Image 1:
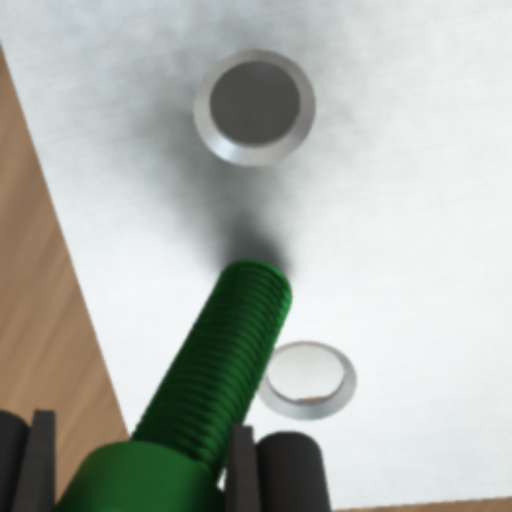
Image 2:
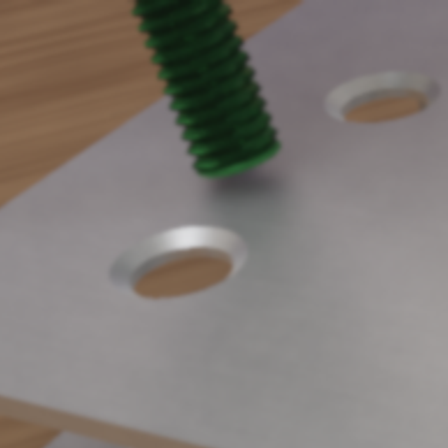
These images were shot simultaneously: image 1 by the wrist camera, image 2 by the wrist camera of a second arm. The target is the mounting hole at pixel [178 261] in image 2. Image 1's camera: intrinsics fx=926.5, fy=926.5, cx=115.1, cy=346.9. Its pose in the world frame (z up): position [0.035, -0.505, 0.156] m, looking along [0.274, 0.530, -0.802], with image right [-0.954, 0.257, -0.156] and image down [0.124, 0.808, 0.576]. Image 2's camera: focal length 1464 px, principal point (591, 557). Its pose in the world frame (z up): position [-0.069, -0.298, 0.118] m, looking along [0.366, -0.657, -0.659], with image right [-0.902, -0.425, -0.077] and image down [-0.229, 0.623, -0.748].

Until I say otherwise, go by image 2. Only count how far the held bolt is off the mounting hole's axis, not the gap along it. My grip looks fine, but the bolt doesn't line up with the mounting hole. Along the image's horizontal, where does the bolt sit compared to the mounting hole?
To the right of it.

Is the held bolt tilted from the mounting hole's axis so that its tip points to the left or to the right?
Right

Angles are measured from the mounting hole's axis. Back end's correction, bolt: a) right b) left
a

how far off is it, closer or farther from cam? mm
farther, 17.6 mm

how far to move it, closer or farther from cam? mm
closer, 17.6 mm

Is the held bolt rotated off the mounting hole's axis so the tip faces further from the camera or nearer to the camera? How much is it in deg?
10 deg nearer

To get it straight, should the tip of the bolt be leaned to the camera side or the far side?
Lean it 10° to the far side.
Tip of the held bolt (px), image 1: (255, 291)
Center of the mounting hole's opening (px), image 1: (305, 381)
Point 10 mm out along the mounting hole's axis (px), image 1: (305, 421)
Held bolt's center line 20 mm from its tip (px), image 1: (218, 367)
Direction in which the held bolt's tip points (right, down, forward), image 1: [0.36, -0.55, 0.75]
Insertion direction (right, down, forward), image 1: [0.16, -0.58, 0.80]
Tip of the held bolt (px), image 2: (239, 160)
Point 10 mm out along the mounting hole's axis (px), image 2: (155, 184)
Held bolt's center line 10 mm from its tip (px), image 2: (210, 83)
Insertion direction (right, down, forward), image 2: [0.08, 0.75, 0.66]
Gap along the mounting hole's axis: 2.7 mm
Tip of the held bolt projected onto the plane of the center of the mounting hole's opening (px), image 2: (244, 180)
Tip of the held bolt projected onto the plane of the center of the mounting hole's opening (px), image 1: (255, 282)

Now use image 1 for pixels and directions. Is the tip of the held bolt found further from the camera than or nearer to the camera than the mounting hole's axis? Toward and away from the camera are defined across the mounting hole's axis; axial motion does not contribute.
Nearer

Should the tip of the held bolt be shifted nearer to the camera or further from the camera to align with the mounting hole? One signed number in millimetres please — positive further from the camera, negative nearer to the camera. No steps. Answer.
18.8
